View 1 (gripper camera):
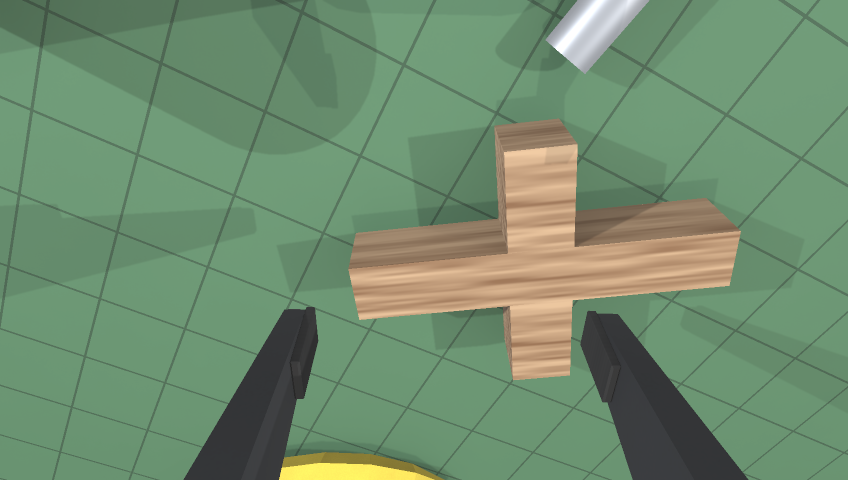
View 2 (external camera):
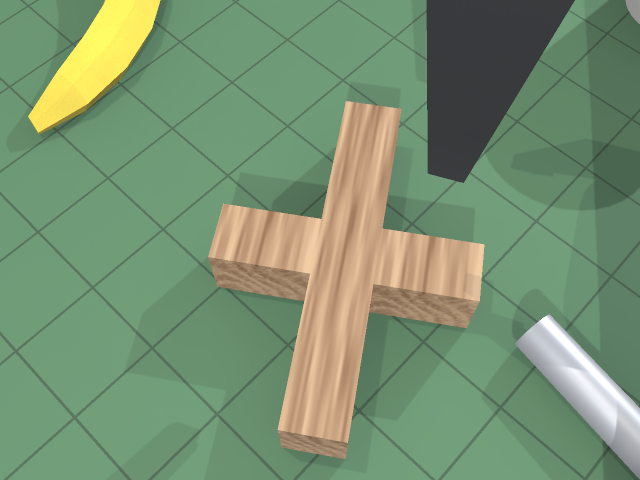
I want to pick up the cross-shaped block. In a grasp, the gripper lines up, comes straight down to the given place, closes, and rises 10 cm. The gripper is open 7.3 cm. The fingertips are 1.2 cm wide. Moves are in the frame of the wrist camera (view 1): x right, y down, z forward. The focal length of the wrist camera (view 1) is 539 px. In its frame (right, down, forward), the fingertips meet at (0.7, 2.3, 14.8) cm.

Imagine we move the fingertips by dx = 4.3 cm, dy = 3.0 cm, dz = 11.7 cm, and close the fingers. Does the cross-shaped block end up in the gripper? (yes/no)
yes
